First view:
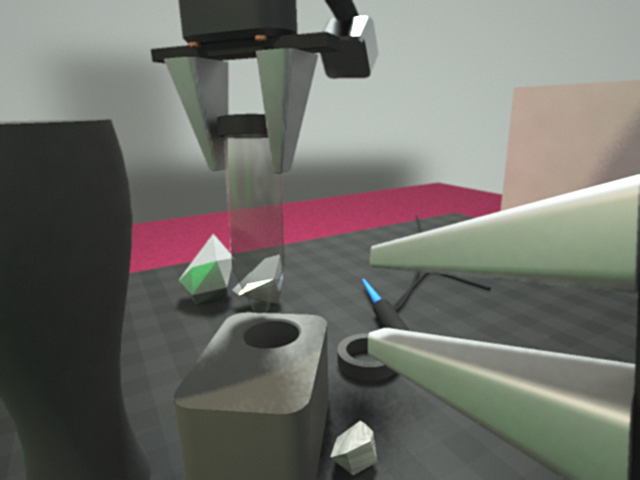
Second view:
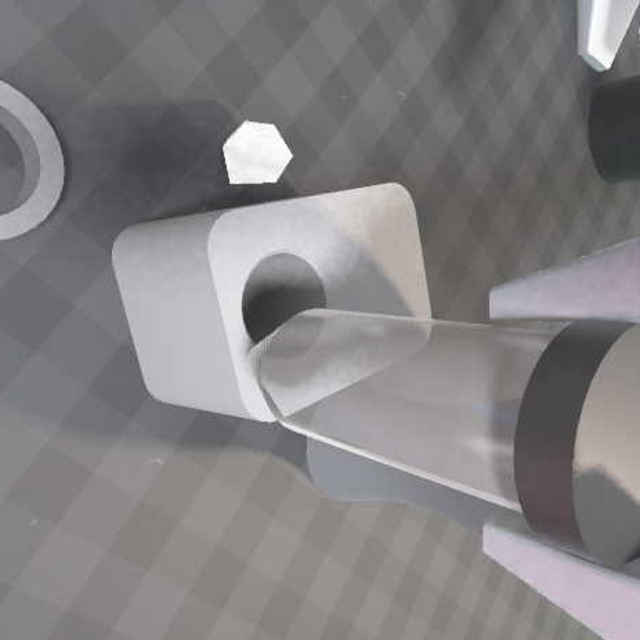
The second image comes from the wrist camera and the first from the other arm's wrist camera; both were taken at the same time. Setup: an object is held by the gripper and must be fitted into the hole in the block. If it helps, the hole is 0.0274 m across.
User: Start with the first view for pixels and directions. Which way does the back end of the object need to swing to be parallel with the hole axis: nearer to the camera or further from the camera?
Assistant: Nearer

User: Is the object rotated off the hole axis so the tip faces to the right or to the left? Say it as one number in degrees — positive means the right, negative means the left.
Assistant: -1.3

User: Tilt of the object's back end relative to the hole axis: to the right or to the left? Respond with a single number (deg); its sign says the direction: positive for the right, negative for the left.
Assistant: 1.3

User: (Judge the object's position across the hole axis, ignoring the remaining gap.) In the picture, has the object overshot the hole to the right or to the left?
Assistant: It has overshot to the left.

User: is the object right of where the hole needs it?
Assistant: no

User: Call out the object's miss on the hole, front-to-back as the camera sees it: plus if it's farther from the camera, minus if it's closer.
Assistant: +16.6 mm

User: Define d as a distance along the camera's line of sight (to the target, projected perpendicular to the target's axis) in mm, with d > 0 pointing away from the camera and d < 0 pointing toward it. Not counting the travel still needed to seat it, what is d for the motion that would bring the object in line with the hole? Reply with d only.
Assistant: -16.6
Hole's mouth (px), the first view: (271, 332)
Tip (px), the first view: (260, 311)
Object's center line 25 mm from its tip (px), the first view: (258, 265)
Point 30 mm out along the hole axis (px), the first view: (267, 275)
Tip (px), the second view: (260, 358)
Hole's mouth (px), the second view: (289, 306)
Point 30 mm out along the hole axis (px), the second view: (374, 307)
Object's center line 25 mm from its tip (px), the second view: (320, 371)
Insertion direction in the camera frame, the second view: [-0.77, -0.03, 0.63]
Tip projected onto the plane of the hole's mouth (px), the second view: (251, 357)
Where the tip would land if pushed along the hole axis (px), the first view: (261, 317)
